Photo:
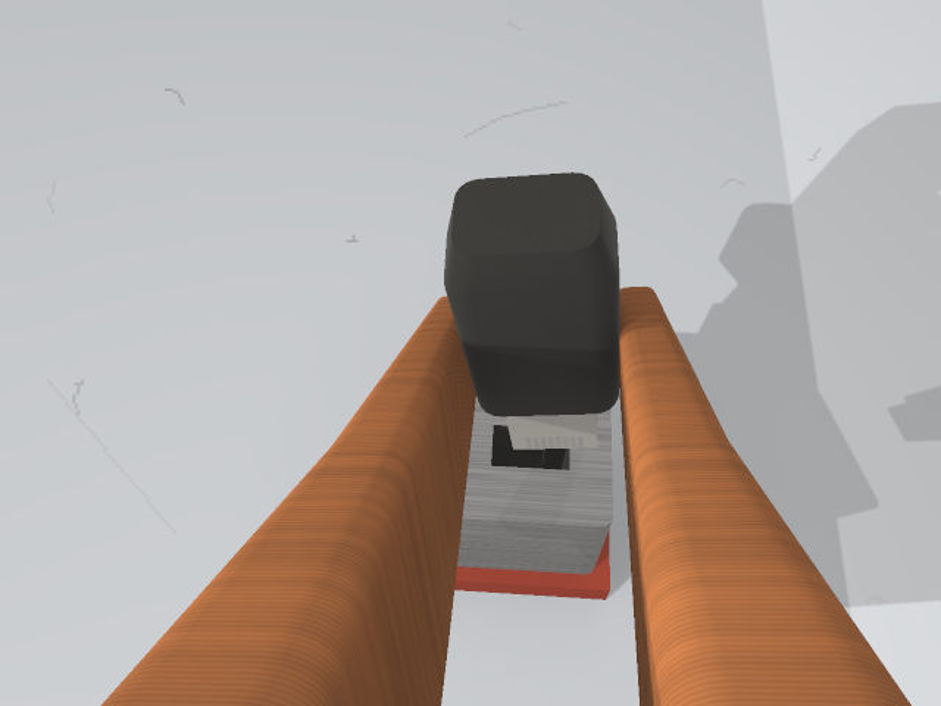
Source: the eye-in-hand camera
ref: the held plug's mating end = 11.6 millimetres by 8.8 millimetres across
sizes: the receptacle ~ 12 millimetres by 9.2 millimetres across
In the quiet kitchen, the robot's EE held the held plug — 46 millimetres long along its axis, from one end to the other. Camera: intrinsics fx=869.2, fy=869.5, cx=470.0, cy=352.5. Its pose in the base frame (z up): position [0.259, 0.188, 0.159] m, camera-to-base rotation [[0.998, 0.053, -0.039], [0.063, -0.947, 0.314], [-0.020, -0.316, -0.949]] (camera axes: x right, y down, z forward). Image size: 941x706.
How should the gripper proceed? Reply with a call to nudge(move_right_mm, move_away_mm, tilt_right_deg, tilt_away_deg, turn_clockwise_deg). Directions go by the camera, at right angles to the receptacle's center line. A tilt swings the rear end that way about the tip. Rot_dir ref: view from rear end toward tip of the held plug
nudge(-3.1, 2.9, 8, 2, 1)
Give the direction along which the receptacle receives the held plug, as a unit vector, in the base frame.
[0.00, -0.23, -0.97]
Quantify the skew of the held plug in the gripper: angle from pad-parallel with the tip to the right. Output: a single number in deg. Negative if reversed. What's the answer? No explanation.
0
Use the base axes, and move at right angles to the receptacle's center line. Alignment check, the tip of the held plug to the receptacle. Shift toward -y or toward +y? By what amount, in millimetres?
+y, 3 mm
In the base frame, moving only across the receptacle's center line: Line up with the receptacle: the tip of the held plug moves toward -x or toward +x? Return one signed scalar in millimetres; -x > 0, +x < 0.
3
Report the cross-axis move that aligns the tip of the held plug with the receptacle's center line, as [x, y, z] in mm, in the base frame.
[-2.8, 3.1, -0.7]
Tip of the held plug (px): (555,427)
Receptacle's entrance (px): (530,447)
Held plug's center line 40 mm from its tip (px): (530,254)
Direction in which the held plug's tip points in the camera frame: [0.14, 0.51, 0.85]
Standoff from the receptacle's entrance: 13 mm
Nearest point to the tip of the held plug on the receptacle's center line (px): (535,406)
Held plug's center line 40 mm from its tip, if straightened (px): (586,250)
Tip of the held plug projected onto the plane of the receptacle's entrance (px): (548,467)
